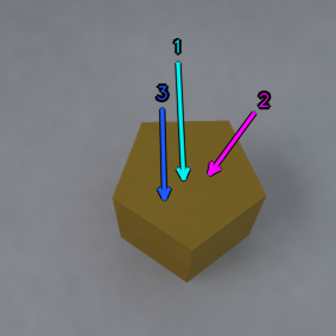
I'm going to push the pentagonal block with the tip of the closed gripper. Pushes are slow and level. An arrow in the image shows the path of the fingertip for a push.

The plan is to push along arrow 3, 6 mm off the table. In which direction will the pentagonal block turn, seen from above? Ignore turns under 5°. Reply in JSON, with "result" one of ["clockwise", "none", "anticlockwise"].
{"result": "anticlockwise"}
